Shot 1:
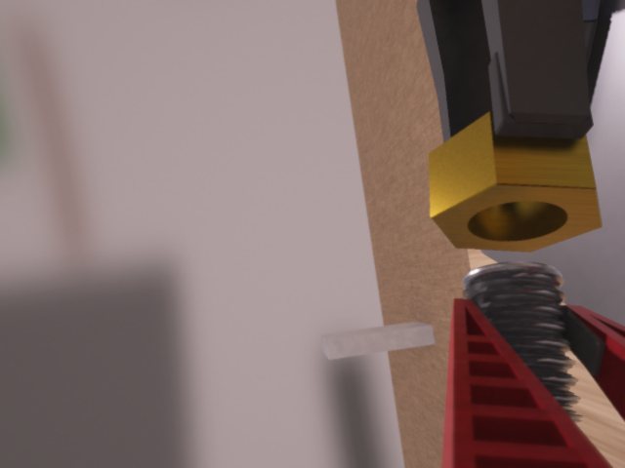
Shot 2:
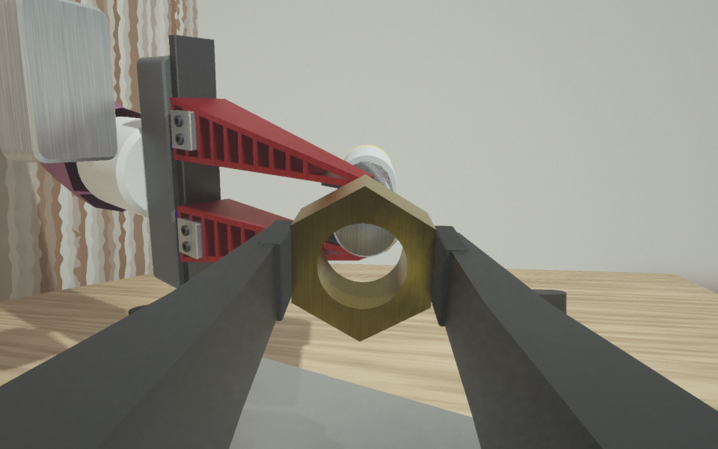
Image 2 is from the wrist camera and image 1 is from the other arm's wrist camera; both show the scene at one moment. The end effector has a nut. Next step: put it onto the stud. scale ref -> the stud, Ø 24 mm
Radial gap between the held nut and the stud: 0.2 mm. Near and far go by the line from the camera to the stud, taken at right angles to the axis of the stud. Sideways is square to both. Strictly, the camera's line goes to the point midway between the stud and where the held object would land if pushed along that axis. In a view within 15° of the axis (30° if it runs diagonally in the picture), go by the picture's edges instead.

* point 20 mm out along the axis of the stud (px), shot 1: [503, 206]
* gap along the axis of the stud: 0.0148 m
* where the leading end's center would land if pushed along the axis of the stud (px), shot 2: [363, 232]
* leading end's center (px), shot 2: [363, 245]
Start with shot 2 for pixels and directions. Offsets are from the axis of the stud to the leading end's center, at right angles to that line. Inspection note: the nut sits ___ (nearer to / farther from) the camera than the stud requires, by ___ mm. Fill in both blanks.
Farther from, 2.5 mm
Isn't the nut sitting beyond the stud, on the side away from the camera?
Yes
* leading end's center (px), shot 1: [516, 223]
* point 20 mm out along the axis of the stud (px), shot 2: [366, 242]
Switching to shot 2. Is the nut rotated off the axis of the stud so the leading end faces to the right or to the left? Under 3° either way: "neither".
neither
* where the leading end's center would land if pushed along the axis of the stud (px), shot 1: [521, 276]
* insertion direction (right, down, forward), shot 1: [-0.07, 0.91, -0.41]
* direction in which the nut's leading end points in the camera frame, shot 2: [0.02, -0.25, 0.97]
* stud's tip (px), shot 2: [366, 225]
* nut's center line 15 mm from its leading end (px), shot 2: [362, 260]
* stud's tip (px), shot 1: [510, 277]
